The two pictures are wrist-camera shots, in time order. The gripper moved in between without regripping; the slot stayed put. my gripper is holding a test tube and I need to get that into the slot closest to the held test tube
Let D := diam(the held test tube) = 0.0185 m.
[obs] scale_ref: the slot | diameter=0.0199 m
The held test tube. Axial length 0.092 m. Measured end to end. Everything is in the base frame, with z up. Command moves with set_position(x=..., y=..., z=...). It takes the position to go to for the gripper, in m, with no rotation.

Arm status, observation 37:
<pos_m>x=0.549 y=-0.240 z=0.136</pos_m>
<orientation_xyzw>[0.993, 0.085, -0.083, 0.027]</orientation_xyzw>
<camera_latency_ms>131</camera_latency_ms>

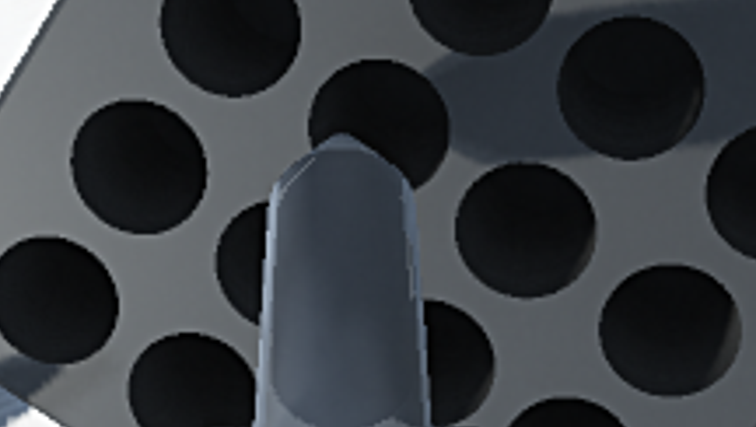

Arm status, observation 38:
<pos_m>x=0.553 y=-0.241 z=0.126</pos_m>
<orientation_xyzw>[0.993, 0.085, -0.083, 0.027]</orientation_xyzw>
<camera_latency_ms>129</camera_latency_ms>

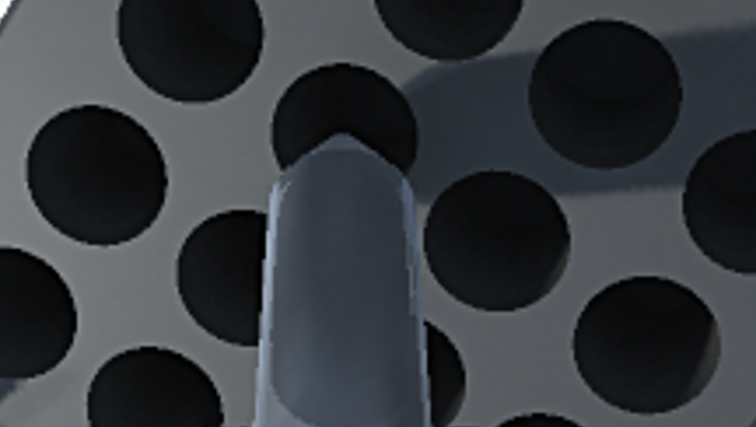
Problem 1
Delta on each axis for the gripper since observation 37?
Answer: x=0.004 y=-0.001 z=-0.010

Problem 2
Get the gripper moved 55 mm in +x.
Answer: set_position(x=0.608, y=-0.241, z=0.126)
